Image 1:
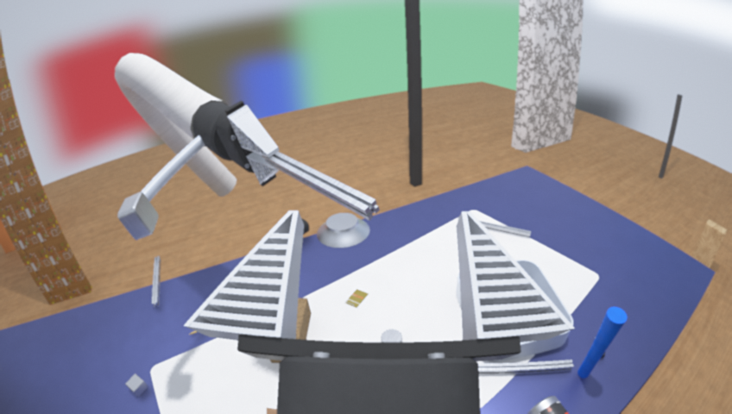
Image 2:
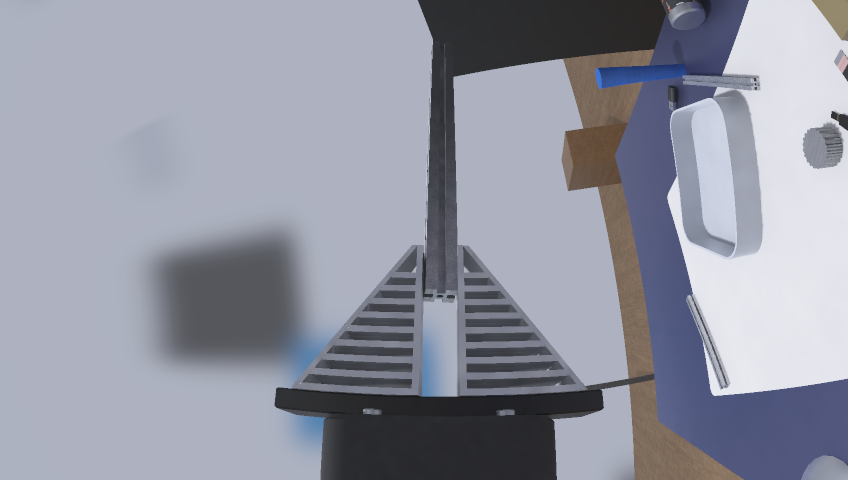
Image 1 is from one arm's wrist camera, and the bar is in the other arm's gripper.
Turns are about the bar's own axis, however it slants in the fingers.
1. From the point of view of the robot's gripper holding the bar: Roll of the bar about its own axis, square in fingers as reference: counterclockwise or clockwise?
clockwise
